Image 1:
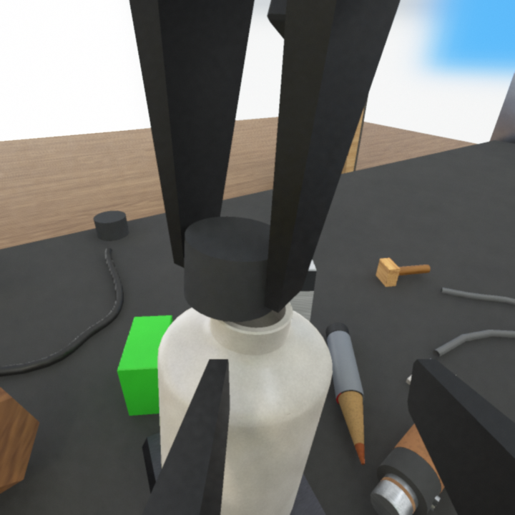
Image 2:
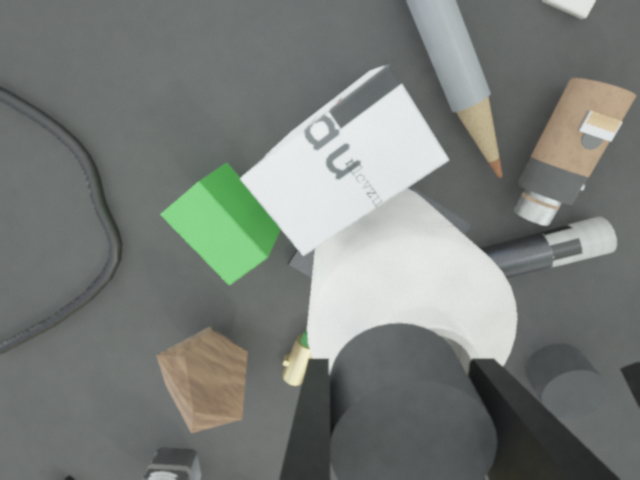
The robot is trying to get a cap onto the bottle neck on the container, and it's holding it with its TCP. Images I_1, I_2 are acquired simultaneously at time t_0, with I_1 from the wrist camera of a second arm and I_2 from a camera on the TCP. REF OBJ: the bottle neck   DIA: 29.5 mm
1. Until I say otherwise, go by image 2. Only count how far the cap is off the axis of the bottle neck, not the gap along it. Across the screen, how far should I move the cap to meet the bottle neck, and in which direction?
8.8 mm to the right
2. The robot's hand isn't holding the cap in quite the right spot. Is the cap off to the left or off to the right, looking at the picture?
It's off to the left.
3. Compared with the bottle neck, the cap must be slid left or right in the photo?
Right
